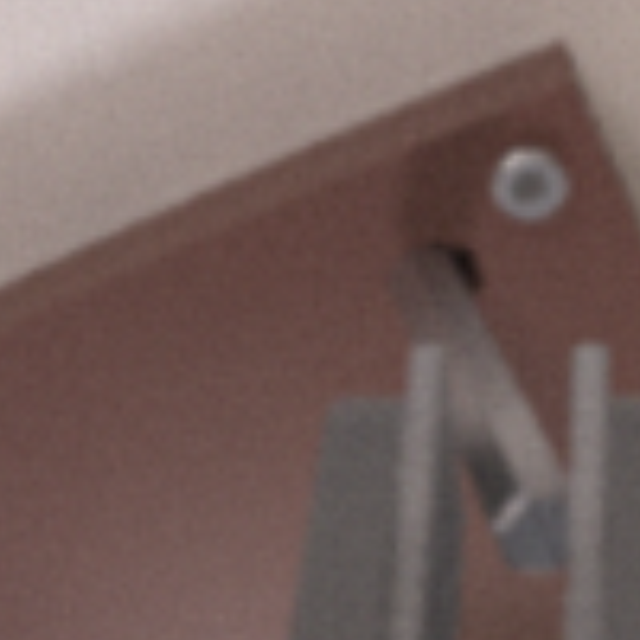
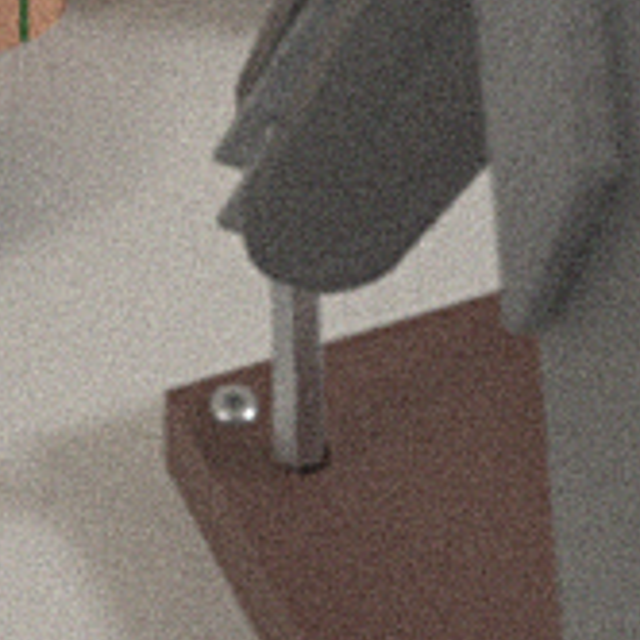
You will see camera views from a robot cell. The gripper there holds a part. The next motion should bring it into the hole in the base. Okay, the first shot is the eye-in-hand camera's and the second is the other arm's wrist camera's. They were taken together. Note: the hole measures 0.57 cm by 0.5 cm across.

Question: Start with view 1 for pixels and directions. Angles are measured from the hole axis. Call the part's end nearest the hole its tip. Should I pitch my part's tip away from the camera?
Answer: No.
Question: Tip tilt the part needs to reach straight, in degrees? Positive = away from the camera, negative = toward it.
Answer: -3°
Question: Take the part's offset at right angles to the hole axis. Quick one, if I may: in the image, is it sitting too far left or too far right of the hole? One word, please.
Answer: left
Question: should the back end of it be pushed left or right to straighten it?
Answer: left
